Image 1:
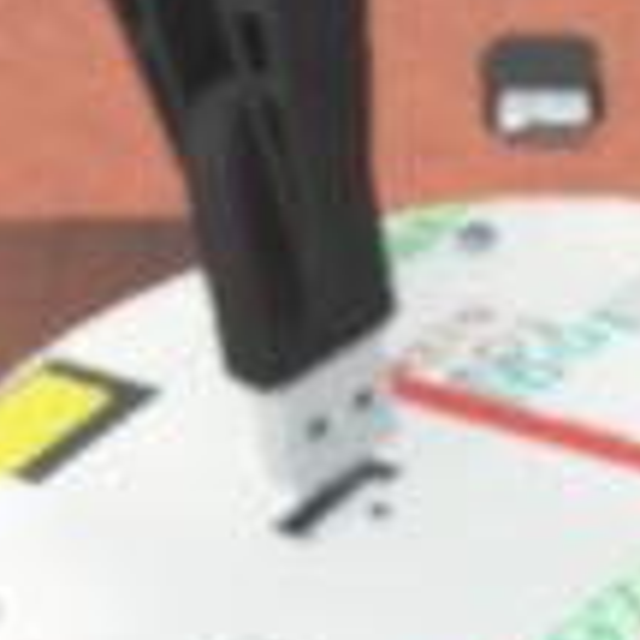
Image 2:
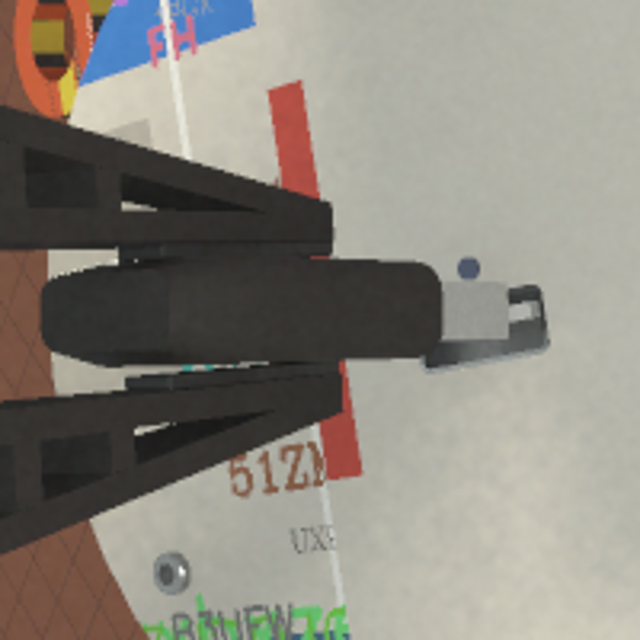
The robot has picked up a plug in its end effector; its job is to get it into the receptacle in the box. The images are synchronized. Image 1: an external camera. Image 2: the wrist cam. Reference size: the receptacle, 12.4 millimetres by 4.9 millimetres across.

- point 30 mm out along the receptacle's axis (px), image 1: (270, 207)
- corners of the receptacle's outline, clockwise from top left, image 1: (270, 528), (361, 457), (402, 470), (310, 541)
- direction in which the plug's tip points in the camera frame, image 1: [0.24, 0.80, 0.54]
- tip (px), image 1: (334, 460)
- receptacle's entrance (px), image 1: (336, 499)

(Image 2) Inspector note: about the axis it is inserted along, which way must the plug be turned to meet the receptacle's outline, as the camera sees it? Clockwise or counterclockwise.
counterclockwise

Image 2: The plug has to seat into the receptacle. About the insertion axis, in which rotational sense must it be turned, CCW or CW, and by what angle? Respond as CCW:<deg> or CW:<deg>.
CCW:7

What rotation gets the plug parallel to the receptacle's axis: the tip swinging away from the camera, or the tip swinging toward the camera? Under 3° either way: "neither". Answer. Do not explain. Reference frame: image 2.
neither
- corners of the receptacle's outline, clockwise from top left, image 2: (416, 313), (536, 288), (546, 347), (425, 369)
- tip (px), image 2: (448, 313)
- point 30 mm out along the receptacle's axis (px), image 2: (243, 348)
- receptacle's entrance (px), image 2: (479, 330)

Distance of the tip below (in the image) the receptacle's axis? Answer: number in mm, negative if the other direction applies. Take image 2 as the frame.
-1.5

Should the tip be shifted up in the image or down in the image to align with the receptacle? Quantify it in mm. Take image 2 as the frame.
down, 1.5 mm
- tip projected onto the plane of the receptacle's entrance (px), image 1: (345, 506)
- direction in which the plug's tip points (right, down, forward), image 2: [0.61, 0.00, 0.79]
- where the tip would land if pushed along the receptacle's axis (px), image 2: (482, 311)
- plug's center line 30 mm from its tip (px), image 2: (197, 312)
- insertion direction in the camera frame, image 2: [0.60, -0.04, 0.80]

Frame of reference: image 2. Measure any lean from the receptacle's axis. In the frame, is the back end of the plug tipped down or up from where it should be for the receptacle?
up

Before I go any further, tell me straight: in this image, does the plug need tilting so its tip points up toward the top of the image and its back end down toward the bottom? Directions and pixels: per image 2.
Yes
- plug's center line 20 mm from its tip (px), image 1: (296, 267)
